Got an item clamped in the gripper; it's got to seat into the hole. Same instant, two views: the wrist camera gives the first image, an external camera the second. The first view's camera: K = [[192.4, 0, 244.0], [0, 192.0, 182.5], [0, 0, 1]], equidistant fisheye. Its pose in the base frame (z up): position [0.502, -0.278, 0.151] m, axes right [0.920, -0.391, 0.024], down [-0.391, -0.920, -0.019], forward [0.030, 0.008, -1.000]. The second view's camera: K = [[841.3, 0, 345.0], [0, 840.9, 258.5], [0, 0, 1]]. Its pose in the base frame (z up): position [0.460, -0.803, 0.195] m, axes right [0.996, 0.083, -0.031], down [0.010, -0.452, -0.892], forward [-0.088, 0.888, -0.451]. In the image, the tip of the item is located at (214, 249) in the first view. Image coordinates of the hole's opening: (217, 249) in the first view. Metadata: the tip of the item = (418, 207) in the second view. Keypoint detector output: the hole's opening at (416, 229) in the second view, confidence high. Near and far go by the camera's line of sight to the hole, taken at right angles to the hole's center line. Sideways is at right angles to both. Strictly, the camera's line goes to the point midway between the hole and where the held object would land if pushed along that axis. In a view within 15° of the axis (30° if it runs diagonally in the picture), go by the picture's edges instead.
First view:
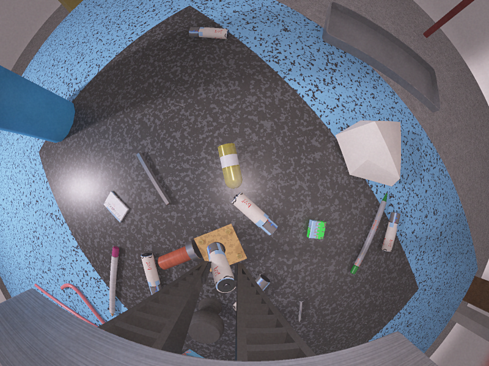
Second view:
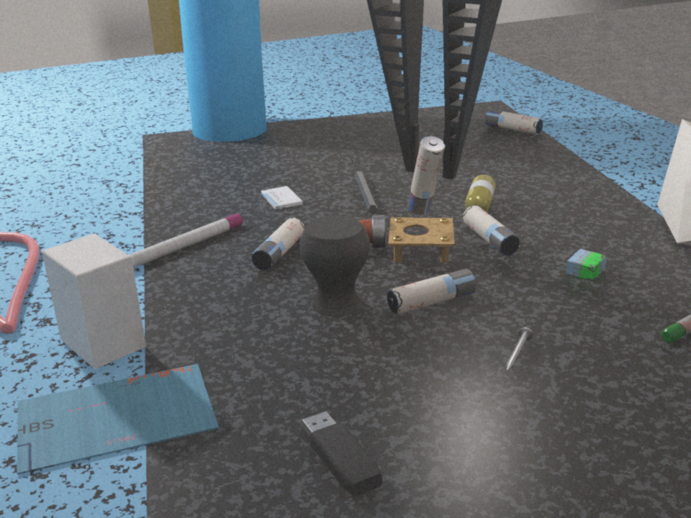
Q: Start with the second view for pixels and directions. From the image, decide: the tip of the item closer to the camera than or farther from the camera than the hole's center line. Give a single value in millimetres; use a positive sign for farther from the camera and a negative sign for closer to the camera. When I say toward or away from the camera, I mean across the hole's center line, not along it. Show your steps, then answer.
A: The second view: tip at (418, 207), hole at (416, 229)
The first view: tip at (214, 249), hole at (217, 249)
Let g be the gap along the axis, d the offset away from the second view's camera, and s the offset to the right in the second view
s ≈ 1.5 mm
In the second view it looks 14.2 mm out along the axis: 0.91 g + 0.42 d = 14.2
In the first view it looks 0.2 mm out along the axis: 0.34 g - 0.69 d - 0.64 s = 0.2
Solving: g = 13.3 mm, d = 4.9 mm
So: 4.9

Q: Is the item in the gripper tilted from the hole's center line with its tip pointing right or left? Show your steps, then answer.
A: Tip at (418, 207)
50 mm back along its center line: (433, 143)
If it were straight, that would be at (419, 129)
The difference has a component of 13.5 px right
At about 1.71 px/mm, that's 13.5 / 1.71 = 7.9 mm
Its back end leans asin(7.9 / 50) = 9° that way, so its tip points left
So: left

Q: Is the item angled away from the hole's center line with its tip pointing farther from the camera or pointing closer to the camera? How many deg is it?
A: farther, 19°
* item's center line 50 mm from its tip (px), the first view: (226, 285)
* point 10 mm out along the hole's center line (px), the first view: (215, 253)
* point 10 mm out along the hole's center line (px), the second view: (416, 215)
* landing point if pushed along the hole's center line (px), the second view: (418, 226)
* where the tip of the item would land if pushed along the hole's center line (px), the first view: (216, 244)
